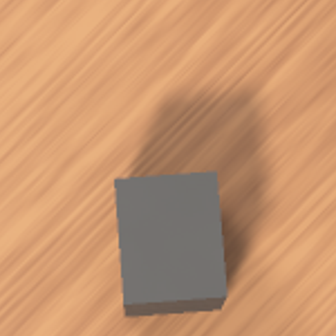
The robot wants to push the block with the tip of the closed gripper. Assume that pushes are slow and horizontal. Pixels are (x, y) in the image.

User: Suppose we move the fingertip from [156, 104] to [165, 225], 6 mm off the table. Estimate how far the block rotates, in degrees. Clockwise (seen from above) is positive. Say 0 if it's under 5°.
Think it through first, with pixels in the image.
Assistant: In the image, it goes mostly down.
The center of mass is at [169, 246]. Projected to the push's height, it's at [168, 251].
The push's line passes through the center of mass.
Pushing down, through the center of mass, slides it with almost no turn.
Answer: 0
